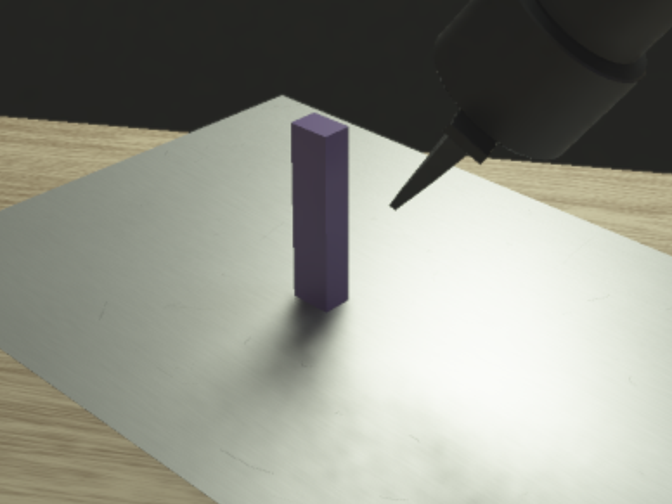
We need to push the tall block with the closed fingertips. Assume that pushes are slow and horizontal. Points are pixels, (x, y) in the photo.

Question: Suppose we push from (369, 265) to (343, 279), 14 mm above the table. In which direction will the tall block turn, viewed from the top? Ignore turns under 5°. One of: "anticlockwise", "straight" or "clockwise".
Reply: clockwise
